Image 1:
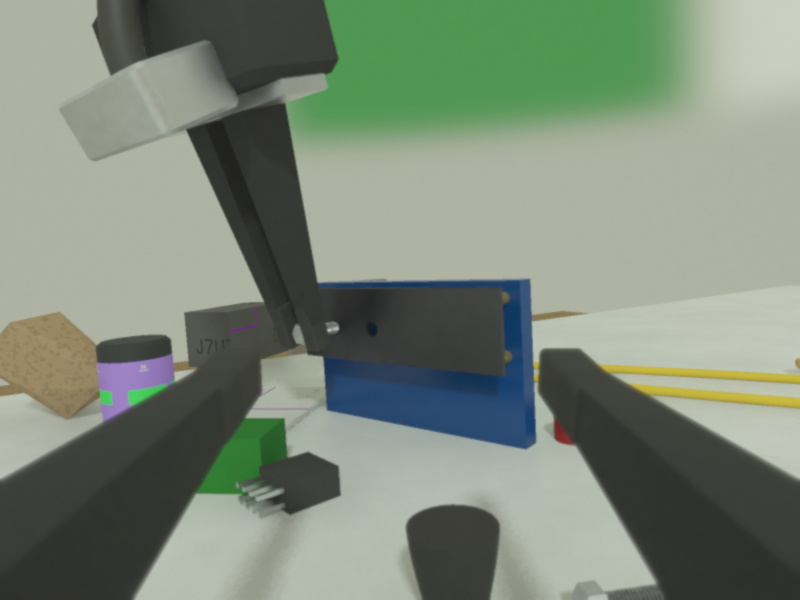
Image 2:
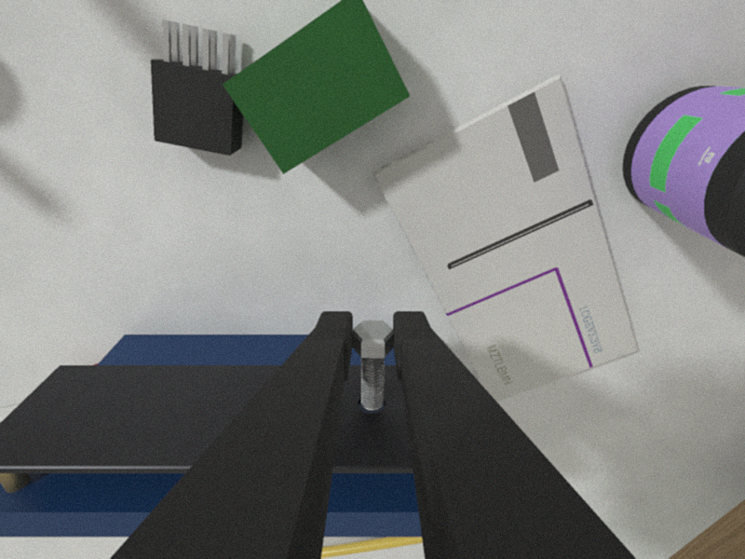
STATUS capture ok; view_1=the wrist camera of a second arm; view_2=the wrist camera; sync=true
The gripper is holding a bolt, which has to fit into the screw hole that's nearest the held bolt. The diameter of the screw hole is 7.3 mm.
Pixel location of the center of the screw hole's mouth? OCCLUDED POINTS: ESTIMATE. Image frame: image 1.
(335, 327)
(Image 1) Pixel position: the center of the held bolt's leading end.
(335, 327)
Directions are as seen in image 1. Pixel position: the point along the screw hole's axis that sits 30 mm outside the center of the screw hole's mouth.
(288, 336)
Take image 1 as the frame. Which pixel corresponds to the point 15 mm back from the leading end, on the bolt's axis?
(312, 331)
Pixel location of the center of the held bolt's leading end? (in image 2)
(372, 402)
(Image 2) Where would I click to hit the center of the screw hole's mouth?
(371, 403)
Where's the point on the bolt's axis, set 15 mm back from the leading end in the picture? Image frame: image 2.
(372, 357)
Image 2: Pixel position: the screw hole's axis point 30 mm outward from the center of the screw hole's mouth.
(371, 307)
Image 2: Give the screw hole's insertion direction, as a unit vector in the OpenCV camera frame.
[0.00, 0.89, 0.46]
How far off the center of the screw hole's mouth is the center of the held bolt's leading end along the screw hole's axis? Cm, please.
0.02 cm
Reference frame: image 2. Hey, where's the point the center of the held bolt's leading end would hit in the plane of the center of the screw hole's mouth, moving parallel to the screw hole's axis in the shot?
(372, 403)
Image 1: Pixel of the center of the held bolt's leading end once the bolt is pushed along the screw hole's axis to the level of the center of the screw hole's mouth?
(335, 327)
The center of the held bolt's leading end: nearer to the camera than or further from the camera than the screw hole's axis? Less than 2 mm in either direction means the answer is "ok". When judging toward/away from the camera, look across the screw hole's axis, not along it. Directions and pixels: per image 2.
ok
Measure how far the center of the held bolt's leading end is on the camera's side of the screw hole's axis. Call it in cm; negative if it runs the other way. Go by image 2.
0.00
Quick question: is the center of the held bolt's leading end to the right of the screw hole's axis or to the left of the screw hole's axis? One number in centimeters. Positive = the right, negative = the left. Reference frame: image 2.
0.02
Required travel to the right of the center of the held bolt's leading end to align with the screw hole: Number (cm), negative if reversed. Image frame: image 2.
-0.02
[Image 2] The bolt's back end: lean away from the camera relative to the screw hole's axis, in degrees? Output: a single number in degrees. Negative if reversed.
0.3
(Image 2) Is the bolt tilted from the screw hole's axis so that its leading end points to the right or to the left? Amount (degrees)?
0.4° left
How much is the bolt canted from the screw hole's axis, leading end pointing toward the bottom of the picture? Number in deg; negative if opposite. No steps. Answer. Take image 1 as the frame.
-0.3
